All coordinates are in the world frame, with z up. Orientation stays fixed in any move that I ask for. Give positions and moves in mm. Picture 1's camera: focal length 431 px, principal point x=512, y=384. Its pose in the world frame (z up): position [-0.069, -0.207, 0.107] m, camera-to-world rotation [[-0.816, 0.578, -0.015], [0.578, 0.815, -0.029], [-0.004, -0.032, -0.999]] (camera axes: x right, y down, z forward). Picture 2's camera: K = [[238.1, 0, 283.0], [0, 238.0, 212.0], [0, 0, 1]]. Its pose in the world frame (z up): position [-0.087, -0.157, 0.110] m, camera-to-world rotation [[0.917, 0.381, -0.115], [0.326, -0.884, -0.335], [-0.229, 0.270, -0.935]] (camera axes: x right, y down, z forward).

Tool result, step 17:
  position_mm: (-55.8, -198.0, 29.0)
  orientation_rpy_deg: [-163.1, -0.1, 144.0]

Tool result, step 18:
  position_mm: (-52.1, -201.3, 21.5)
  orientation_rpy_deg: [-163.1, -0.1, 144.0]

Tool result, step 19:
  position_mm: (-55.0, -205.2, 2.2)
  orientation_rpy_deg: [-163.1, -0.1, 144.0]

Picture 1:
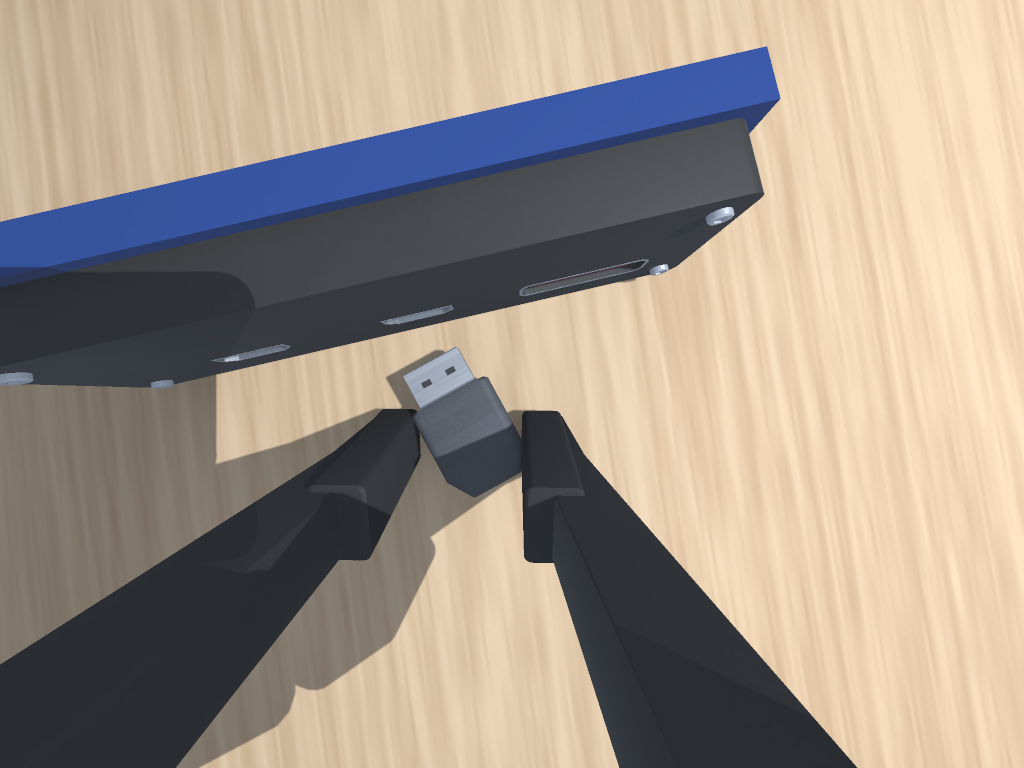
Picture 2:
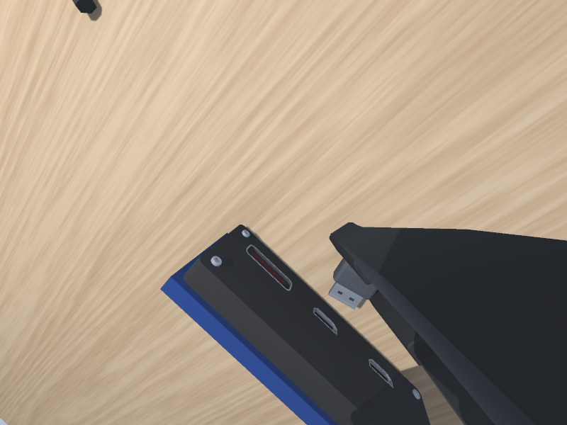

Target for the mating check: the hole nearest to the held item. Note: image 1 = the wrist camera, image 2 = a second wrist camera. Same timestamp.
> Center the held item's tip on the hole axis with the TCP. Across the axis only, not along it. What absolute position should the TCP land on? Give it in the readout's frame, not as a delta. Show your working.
Now at (-55.0, -205.2, 2.2)
Move by (-0.9, 0.4, 8.4)
x: -55.0 - 0.9 = -55.9
y: -205.2 + 0.4 = -204.8
z: 2.2 + 8.4 = 10.6
Final answer: (-55.9, -204.8, 10.6)
